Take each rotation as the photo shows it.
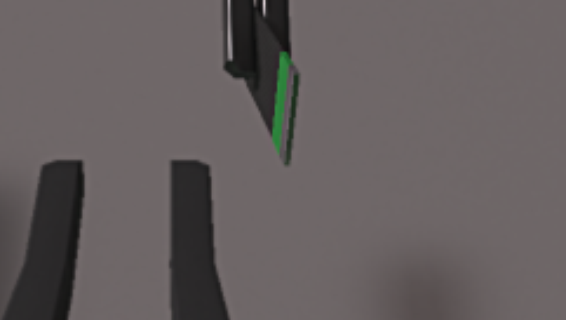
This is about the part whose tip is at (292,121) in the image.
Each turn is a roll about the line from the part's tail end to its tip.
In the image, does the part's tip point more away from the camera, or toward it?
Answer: Toward
